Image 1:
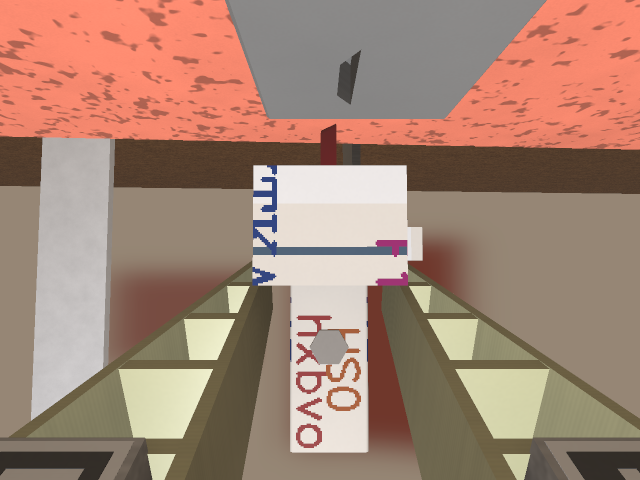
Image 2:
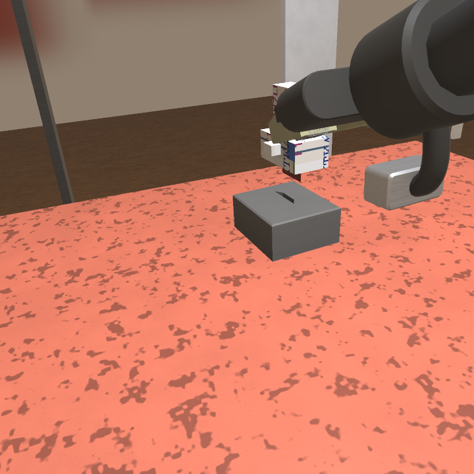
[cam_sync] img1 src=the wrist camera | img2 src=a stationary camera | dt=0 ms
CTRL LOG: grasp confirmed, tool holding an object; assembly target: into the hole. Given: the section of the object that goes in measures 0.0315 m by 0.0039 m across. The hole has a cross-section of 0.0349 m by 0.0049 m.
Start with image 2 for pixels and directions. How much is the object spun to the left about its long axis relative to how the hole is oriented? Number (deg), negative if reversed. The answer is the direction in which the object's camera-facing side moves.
0
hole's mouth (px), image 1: [346, 81]
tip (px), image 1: [327, 141]
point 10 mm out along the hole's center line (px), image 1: [346, 114]
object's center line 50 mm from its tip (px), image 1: [327, 318]
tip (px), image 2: [293, 176]
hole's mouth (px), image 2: [286, 196]
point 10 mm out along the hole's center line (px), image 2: [286, 186]
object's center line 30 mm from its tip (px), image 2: [293, 143]
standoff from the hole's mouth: 18.5 mm
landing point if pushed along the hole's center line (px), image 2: [292, 196]
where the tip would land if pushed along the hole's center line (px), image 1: [327, 77]
